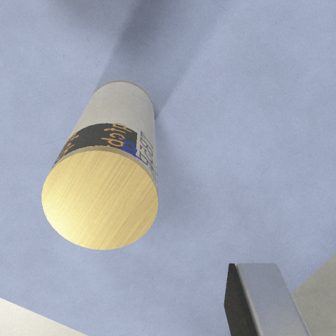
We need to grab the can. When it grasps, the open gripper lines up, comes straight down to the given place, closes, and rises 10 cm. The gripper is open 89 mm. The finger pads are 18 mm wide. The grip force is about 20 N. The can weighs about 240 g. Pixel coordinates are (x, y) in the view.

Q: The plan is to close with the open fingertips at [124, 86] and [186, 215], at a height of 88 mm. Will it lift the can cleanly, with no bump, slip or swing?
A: No.
